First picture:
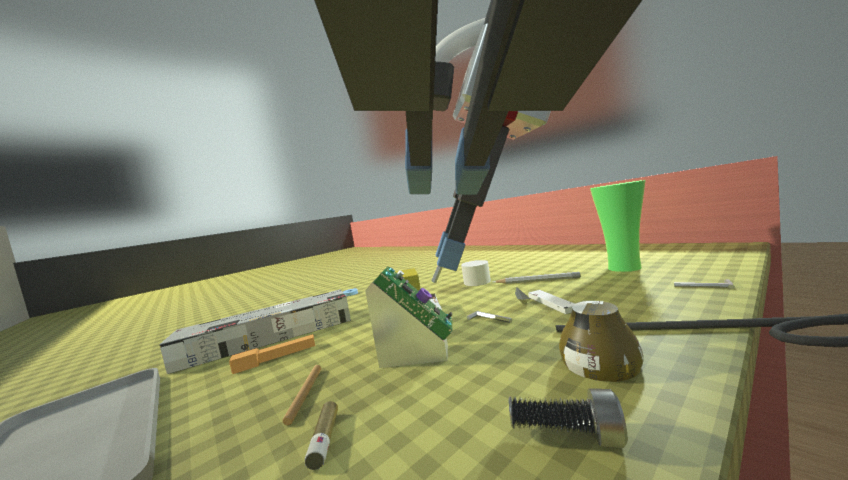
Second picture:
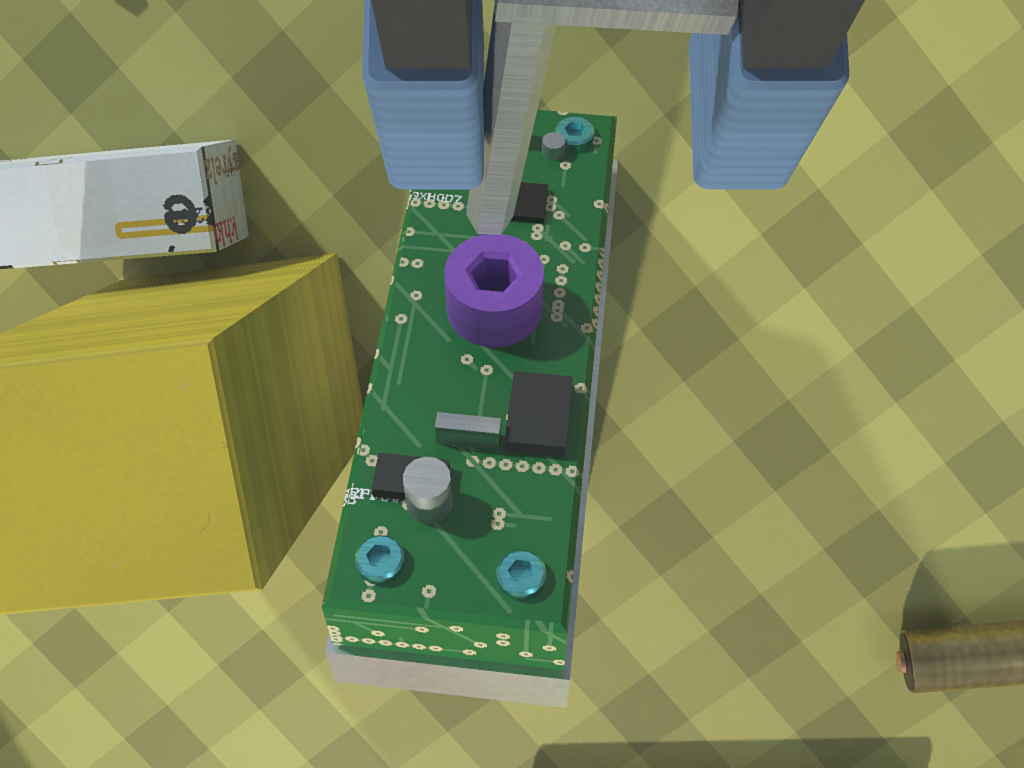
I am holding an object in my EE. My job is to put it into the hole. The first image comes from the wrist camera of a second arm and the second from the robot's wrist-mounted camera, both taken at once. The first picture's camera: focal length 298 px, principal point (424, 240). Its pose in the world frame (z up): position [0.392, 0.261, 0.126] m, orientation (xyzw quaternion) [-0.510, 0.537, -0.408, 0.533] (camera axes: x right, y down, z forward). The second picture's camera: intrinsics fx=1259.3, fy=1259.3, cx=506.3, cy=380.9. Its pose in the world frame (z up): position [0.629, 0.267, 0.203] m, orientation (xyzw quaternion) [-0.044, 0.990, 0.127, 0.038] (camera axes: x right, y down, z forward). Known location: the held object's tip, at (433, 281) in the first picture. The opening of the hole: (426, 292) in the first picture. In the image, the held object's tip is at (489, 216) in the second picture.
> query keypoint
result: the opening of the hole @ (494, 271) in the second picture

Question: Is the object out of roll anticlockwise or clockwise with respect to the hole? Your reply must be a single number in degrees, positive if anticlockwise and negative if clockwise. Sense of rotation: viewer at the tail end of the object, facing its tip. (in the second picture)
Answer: 7
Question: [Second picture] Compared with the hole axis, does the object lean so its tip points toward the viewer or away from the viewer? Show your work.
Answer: If it were straight, the object would be seen about 41° from end-on
It's seen about 23° from end-on
Its tail end leans 41 - 23 = 18° toward the viewer, so its tip points away from the viewer
Final answer: away
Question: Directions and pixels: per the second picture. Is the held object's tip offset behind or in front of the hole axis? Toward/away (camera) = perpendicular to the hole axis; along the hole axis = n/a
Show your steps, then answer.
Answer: The second picture: tip at (489, 216), hole at (494, 271)
The first picture: tip at (433, 281), hole at (426, 292)
Let g be the gap along the axis, d the offset away from the second picture's camera, and s the offset to the right in the second picture
s ≈ -0.4 mm
In the second picture it looks 6.1 mm out along the axis: 0.62 g + 0.78 d = 6.1
In the first picture it looks 10.9 mm out along the axis: 0.96 g + 0.07 d - 0.26 s = 10.9
Solving: g = 11.3 mm, d = -1.2 mm
Final answer: in front
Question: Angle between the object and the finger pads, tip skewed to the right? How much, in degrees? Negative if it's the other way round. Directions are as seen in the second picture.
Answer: -5
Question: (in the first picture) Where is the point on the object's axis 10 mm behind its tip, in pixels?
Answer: (437, 271)
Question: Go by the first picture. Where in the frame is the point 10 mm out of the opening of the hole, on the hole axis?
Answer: (433, 283)
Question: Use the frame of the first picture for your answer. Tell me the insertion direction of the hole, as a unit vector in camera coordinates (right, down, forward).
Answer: [-0.63, 0.76, 0.14]
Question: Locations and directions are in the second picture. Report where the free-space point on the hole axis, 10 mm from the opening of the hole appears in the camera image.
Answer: (493, 215)
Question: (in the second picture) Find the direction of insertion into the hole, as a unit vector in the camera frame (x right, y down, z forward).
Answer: [0.00, 0.55, 0.83]
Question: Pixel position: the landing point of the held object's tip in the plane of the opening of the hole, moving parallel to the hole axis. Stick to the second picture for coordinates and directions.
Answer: (490, 280)
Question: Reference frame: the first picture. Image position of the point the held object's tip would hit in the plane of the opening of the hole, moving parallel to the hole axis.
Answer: (425, 291)
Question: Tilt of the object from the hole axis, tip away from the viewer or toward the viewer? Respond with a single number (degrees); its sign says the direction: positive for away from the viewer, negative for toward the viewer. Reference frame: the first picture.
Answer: 9
